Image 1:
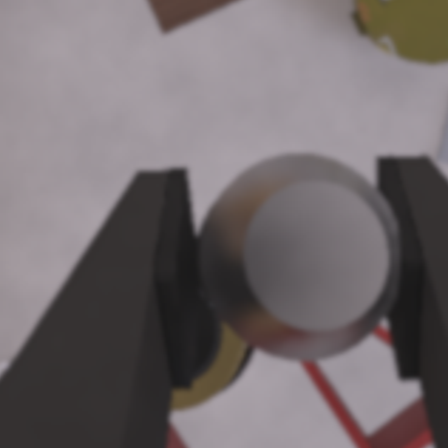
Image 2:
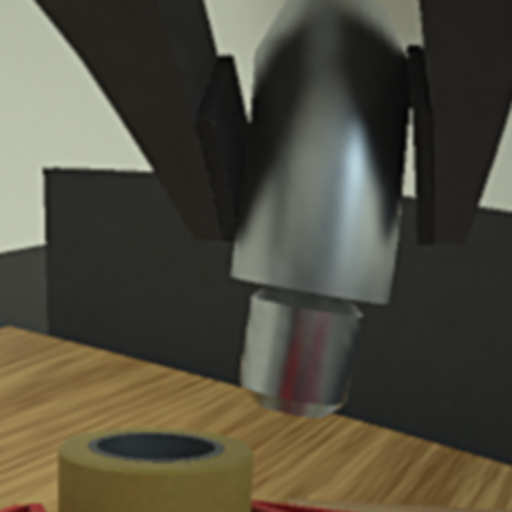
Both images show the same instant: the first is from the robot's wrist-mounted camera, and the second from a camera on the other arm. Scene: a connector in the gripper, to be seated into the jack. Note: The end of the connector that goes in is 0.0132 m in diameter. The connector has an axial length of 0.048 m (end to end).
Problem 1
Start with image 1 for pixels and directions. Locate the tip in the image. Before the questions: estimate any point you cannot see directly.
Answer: (256, 253)
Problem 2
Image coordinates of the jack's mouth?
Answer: (170, 330)
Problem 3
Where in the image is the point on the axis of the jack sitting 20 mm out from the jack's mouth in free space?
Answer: (145, 346)
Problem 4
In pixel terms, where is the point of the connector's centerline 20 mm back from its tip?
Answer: (274, 253)
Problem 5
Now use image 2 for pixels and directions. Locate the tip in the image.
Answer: (289, 406)
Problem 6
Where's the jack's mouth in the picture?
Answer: (156, 446)
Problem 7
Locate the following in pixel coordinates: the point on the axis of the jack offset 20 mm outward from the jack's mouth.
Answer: (158, 265)
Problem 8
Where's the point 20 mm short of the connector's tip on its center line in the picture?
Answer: (316, 237)
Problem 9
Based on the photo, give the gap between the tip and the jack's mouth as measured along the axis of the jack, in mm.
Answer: 3.9
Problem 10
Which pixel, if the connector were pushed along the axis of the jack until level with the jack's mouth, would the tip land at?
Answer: (288, 439)
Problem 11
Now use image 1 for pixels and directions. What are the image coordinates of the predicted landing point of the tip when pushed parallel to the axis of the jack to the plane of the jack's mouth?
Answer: (257, 253)
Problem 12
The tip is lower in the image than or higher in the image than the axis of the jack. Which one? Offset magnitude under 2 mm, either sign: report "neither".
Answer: higher
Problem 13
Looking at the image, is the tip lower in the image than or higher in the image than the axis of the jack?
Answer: higher
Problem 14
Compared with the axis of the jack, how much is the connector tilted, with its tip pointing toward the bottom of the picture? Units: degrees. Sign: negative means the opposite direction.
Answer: 0
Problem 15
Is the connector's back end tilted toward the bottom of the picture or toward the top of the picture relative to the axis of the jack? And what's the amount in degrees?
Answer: 0°
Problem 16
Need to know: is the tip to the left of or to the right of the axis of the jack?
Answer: right
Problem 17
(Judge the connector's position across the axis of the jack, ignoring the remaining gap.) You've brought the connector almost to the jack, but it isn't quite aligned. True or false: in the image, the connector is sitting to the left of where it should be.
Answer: False
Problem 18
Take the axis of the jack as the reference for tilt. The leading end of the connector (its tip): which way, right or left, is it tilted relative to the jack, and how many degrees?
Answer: Left, 8°
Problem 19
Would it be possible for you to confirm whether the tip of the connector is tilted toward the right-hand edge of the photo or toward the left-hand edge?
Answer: It is tilted toward the left-hand edge.
